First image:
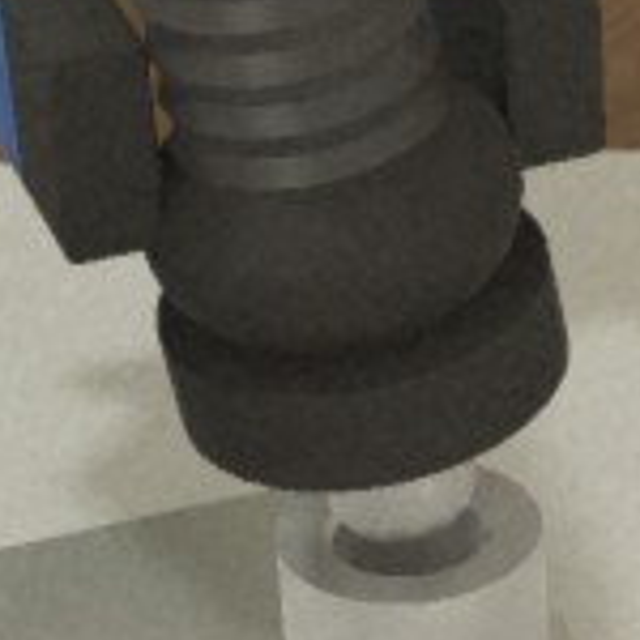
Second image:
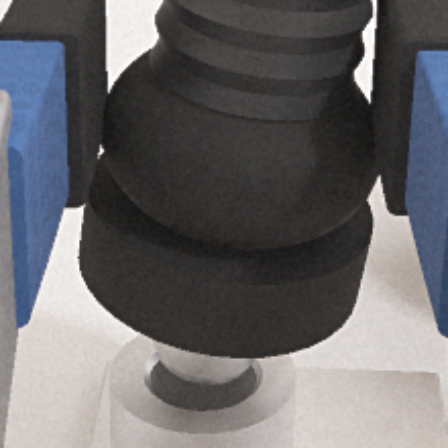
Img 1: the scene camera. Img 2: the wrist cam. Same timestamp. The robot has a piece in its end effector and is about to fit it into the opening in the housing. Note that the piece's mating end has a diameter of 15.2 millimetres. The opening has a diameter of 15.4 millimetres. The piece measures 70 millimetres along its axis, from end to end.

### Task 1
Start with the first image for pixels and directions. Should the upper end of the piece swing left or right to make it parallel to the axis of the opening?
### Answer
right
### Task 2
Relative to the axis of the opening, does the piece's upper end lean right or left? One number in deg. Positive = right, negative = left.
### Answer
-8
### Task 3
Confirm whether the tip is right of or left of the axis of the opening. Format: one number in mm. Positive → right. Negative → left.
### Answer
0
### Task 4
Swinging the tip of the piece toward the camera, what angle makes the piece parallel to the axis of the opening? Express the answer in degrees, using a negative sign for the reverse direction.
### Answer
0
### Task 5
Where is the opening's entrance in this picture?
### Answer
(409, 529)
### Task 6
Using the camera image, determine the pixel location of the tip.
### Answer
(407, 503)
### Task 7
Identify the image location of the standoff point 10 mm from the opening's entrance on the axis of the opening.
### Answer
(402, 445)
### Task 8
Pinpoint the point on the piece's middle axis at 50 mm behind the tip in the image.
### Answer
(299, 70)
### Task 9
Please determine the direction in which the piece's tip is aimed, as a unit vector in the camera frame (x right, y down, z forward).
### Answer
[0.12, 0.80, 0.59]
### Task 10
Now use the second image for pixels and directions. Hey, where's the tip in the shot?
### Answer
(203, 354)
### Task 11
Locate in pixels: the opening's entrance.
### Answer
(203, 372)
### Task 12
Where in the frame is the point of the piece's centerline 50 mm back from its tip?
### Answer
(259, 36)
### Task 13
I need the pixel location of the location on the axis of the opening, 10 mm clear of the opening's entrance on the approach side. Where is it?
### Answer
(203, 313)
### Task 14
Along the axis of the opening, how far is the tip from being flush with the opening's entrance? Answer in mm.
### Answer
3 mm
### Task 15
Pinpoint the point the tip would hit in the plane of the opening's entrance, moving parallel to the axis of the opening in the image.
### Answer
(203, 372)
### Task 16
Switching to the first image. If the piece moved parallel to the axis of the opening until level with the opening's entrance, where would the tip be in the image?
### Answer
(409, 529)
